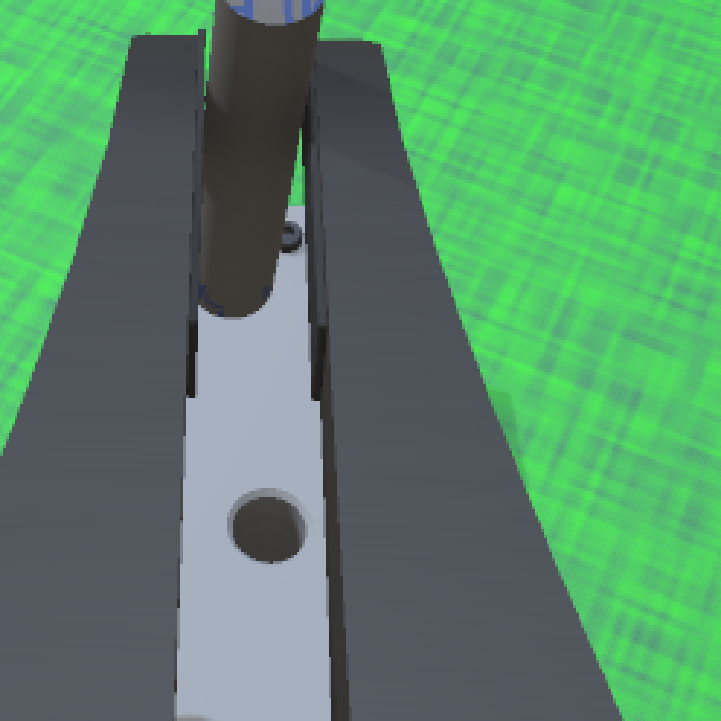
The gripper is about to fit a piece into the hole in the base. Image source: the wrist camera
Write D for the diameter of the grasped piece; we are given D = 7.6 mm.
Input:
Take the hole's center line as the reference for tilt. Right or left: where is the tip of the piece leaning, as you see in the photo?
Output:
left
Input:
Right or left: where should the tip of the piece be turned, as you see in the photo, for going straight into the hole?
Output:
right
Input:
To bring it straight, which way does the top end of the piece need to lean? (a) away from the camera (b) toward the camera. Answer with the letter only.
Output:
a
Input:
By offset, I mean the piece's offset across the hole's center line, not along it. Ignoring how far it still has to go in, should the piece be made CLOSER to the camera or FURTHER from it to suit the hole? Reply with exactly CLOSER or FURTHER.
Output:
FURTHER
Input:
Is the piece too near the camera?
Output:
Yes
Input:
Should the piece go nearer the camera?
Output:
No
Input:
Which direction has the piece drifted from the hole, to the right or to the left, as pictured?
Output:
It has drifted to the left.
